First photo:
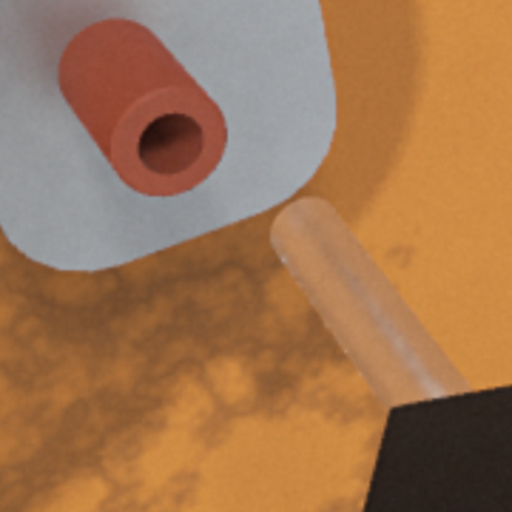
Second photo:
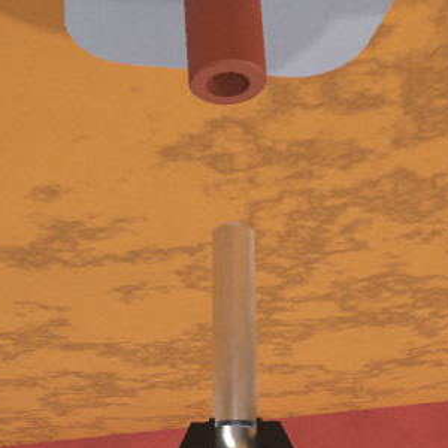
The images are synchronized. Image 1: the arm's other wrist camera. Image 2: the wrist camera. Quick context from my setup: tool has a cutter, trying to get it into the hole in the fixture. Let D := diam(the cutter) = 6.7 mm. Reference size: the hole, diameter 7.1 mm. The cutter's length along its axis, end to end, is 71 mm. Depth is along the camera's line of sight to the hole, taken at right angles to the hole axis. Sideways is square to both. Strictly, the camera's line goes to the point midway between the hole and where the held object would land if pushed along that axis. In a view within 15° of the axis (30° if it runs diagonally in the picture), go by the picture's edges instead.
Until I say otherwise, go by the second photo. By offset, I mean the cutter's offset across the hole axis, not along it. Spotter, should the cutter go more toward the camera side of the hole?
Yes
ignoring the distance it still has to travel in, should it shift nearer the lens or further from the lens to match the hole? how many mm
nearer the lens, 5.0 mm
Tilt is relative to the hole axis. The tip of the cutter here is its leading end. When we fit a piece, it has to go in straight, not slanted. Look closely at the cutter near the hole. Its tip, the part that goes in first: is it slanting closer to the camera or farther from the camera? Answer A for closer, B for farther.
B
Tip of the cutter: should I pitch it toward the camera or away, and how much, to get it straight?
Toward, 2.5°
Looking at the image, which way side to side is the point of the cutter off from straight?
Right
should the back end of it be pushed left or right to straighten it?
right
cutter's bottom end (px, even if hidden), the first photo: x=301, y=224
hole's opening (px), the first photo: x=171, y=144
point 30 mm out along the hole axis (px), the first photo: x=283, y=286
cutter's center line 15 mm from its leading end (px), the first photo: x=367, y=315
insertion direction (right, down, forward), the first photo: [-0.49, -0.48, 0.73]
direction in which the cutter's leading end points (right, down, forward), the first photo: [-0.47, -0.54, 0.70]
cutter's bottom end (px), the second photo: x=233, y=229
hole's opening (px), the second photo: x=228, y=84
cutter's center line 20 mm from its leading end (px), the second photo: x=234, y=351
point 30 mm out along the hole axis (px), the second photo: x=240, y=262
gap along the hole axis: 22.7 mm
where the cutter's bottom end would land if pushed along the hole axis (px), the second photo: x=224, y=102
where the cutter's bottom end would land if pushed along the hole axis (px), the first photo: x=215, y=124
